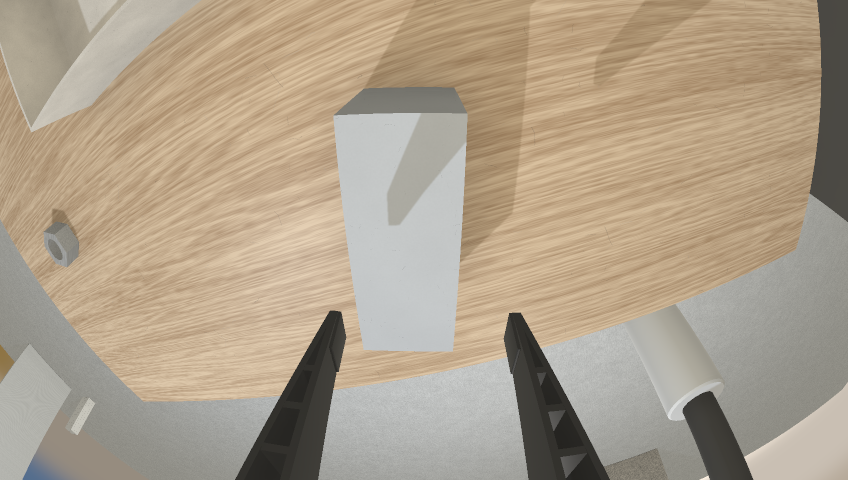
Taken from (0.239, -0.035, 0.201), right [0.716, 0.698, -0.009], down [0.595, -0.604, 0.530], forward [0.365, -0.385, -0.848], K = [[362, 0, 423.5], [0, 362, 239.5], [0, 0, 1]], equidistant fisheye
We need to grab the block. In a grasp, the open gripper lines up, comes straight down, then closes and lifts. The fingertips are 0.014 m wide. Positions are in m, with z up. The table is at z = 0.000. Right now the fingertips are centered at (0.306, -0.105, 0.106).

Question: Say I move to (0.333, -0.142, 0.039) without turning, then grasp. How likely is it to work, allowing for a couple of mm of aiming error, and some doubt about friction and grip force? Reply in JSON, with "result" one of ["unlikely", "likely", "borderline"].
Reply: {"result": "likely"}

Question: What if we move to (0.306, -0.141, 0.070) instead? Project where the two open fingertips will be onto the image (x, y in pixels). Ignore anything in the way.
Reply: (315, 308) and (436, 311)

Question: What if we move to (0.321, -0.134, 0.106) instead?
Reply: (334, 373) and (473, 376)

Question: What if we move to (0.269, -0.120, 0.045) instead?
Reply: (292, 212) and (412, 212)

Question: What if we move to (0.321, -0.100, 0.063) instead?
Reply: (391, 271) and (517, 272)
